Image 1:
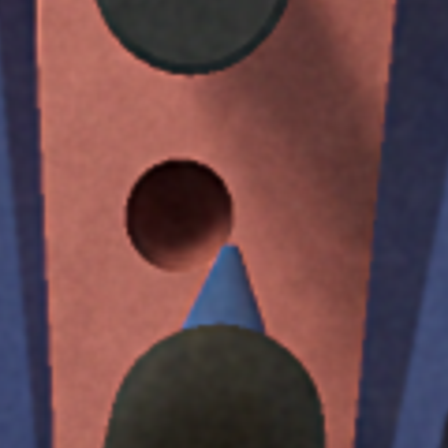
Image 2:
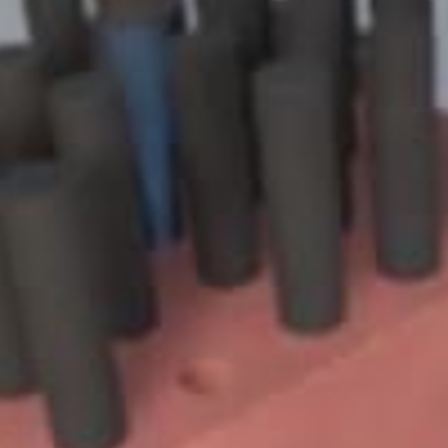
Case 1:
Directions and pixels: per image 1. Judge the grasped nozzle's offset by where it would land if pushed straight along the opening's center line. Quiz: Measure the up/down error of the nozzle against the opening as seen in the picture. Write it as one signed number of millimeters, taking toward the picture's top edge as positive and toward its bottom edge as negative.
+2.6 mm
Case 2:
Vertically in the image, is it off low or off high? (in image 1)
High
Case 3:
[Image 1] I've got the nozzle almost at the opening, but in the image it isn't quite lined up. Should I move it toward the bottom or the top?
bottom
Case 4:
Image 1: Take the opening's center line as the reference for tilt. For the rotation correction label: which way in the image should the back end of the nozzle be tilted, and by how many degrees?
Right, 2°
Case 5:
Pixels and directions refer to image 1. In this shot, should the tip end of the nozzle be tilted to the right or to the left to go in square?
It should be tilted to the left.
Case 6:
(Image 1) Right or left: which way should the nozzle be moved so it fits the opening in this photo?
left
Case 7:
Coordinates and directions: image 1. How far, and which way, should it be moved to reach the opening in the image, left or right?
5.5 mm left
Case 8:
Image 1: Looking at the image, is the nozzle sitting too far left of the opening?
No
